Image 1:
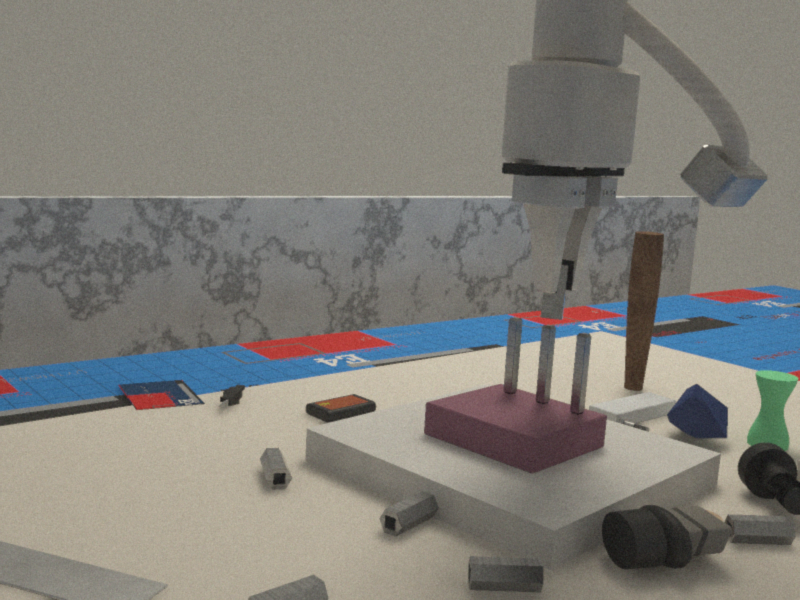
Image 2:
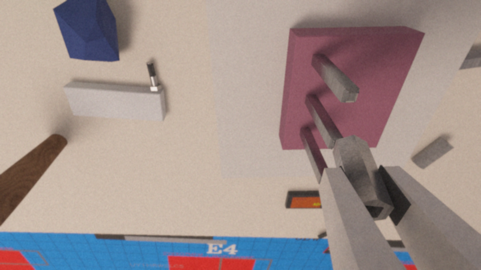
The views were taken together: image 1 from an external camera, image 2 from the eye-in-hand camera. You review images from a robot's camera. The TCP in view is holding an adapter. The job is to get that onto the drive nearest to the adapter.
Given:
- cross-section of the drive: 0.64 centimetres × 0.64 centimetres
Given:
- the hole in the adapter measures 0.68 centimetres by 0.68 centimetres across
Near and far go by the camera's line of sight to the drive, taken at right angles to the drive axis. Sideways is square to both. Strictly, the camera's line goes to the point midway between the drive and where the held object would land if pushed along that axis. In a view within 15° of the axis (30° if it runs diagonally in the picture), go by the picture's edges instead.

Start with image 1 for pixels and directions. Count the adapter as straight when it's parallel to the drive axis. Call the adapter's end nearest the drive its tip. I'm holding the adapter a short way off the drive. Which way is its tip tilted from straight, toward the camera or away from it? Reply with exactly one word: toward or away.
toward
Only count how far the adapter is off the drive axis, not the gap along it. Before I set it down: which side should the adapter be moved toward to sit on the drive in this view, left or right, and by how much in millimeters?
Left, 1.1 millimeters
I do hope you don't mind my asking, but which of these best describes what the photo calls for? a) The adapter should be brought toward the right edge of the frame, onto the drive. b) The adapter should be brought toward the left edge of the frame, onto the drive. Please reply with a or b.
b
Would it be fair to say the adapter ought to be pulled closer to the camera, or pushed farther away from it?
pushed
